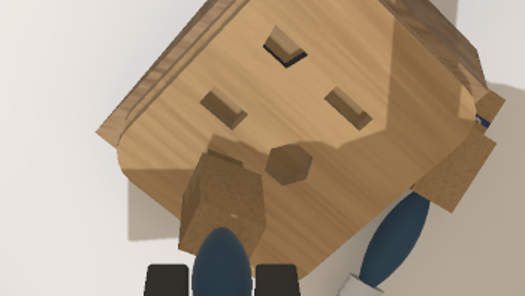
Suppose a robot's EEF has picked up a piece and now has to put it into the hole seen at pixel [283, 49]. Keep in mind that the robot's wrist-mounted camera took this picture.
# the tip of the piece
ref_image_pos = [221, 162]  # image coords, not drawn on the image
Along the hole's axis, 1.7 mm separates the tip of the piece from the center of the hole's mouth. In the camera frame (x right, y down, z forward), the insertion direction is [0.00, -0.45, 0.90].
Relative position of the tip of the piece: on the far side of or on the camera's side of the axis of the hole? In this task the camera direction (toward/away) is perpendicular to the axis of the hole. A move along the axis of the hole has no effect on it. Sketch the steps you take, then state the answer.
Tip at [221, 162], hole at [283, 49]
Gap along the axis ≈ 1.7 mm
Pushed straight in, it lands at [221, 159]
Its miss has a component of 104.5 px away from the camera
Scale that way ≈ 3.74 px/mm
Offset = 104.5 / 3.74 = 27.9 mm
=> Far side

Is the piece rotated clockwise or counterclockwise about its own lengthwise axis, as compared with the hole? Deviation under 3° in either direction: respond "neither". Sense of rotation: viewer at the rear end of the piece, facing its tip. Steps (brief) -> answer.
Across its tip, its midline runs from [205, 156] to [237, 168]
Matched to the hole, that would run from [208, 152] to [234, 173]
So it's rolled about 20° counterclockwise
=> Counterclockwise

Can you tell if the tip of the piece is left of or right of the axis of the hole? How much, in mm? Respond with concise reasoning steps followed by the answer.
Tip at [221, 162], hole at [283, 49]
Gap along the axis ≈ 1.7 mm
Pushed straight in, it lands at [221, 159]
Its miss has a component of 71.1 px left
Scale that way ≈ 4.04 px/mm
Offset = 71.1 / 4.04 = 17.6 mm
=> Left, 17.6 mm
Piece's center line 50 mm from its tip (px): [222, 276]
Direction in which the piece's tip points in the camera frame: [0.00, -0.45, 0.90]
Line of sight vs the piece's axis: 26°
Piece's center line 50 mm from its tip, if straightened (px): [222, 276]
